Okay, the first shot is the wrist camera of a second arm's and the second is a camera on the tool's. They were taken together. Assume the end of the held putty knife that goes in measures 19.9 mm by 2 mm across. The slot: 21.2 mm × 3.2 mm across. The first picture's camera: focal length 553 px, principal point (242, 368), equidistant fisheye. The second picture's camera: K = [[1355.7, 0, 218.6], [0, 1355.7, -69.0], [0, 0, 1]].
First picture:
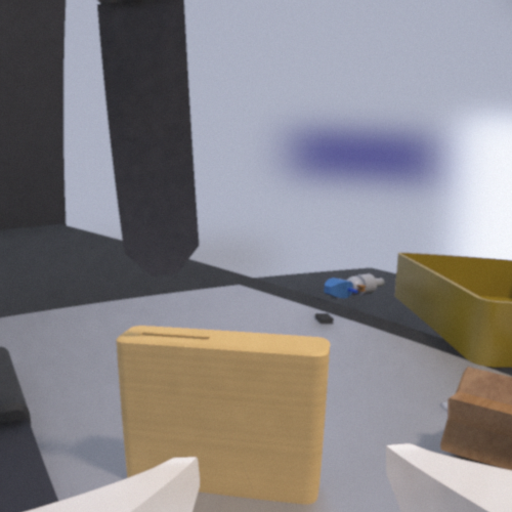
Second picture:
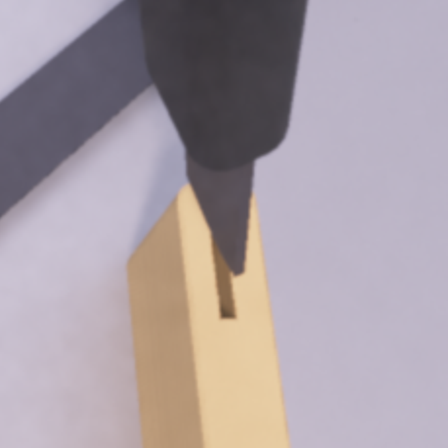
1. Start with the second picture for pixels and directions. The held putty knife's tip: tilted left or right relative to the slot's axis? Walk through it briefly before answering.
Tip at (214, 235)
50 mm back along its center line: (215, 146)
If it were straight, that would be at (305, 135)
The difference has a component of 86.6 px left
At about 6.49 px/mm, that's 86.6 / 6.49 = 13.3 mm
Its rear end leans asin(13.3 / 50) = 15° that way, so its tip points right
So: right
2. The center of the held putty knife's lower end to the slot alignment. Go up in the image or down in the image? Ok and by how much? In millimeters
1.0 mm up
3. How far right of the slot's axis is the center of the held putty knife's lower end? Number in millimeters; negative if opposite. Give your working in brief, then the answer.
Tip at (214, 235), slot at (222, 263)
Gap along the axis ≈ 19.1 mm
Pushed straight in, it lands at (188, 265)
Its miss has a component of 34.2 px left
Scale that way ≈ 5.03 px/mm
Offset = 34.2 / 5.03 = 6.8 mm
So: -6.8
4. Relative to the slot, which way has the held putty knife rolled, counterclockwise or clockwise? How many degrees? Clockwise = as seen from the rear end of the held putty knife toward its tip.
18° counterclockwise
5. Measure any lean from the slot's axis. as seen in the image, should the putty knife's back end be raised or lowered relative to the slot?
it should be raised.
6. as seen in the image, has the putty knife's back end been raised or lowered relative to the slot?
it's been lowered.
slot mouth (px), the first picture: (173, 335)
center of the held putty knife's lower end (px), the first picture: (164, 274)
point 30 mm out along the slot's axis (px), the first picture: (171, 232)
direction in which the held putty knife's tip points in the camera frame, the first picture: [0.03, 0.81, 0.58]
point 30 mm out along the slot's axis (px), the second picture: (269, 214)
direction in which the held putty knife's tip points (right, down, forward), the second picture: [-0.01, 0.46, 0.89]
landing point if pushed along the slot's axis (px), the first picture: (166, 342)
